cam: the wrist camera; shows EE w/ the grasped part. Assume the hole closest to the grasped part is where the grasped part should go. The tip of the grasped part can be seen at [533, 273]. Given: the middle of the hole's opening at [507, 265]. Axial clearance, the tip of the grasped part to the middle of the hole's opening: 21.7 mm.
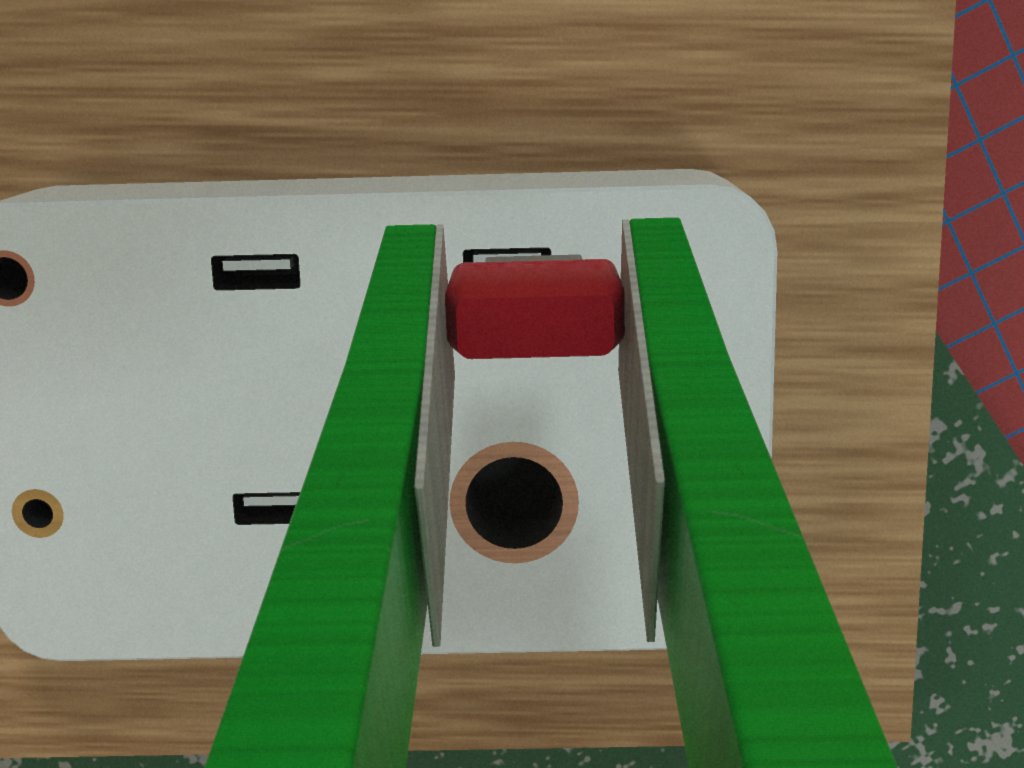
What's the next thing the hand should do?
Move the grasped part 3.7 mm to the left and 2.9 mm toward the bottom of the picture. Then slide it straight in.
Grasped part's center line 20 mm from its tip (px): [534, 305]
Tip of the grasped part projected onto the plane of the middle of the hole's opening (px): [533, 245]
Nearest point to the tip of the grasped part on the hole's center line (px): [504, 296]
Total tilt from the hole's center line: 0°
